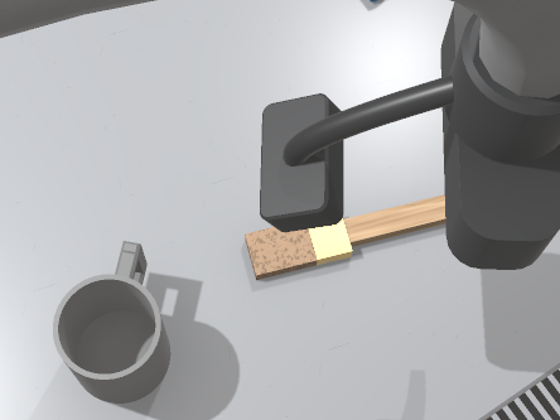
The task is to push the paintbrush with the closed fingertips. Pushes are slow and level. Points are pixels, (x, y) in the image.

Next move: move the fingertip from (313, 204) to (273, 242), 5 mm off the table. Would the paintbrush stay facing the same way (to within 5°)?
No.
